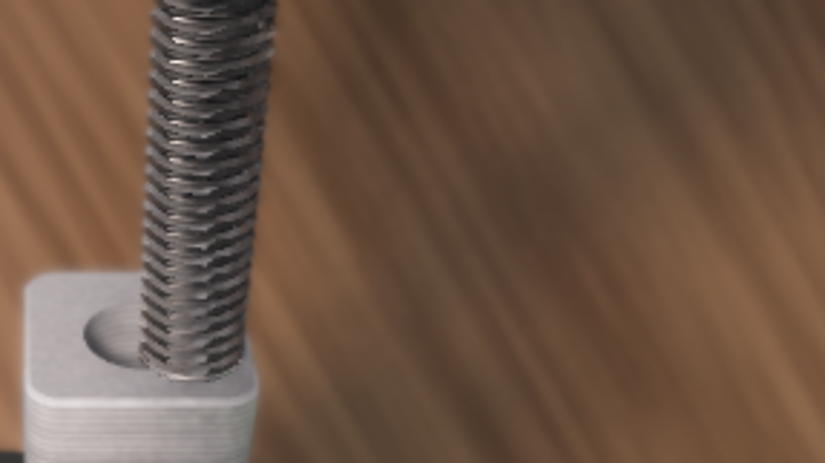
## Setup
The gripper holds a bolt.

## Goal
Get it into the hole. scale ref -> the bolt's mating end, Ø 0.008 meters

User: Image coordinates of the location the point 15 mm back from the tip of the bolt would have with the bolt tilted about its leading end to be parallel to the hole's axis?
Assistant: (209, 167)
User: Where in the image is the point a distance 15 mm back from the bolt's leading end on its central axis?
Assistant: (203, 163)
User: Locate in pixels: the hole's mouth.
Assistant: (142, 335)
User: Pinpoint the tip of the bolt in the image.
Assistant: (190, 355)
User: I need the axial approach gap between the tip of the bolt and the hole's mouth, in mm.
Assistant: 0 mm
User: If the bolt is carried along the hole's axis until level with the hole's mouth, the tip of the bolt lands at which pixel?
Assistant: (190, 358)
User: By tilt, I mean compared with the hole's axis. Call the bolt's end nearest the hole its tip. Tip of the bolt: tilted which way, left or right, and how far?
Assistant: 2° to the right
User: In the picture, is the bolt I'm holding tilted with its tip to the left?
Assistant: No
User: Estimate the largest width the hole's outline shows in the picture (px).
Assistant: 117 px
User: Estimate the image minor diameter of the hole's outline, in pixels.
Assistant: 66 px
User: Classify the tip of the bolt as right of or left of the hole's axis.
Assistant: Right
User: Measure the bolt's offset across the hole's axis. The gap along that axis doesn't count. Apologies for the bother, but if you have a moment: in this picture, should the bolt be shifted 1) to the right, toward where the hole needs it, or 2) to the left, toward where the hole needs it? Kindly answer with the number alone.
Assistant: 2
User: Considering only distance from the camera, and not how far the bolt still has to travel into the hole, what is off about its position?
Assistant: It is too close to the camera
